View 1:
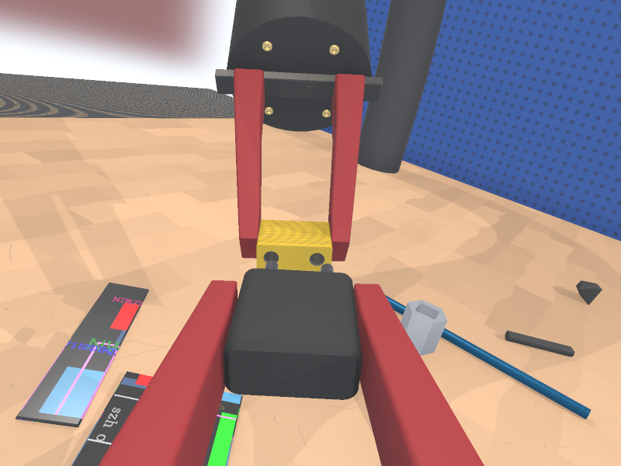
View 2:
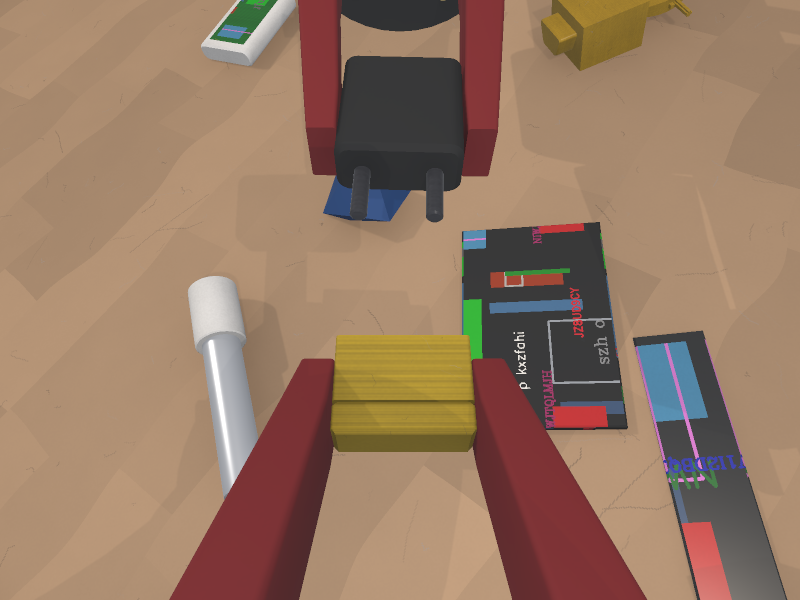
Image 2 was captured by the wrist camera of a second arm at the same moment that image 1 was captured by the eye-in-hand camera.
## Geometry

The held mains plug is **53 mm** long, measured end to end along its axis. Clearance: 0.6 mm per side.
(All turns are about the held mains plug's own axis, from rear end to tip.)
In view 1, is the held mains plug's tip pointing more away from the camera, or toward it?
away
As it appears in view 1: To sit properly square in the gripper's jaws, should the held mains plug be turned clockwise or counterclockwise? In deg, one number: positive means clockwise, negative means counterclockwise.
-1
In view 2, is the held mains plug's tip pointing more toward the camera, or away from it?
toward
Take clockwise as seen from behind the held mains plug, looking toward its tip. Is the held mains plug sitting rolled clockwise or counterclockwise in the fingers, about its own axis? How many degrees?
1° clockwise
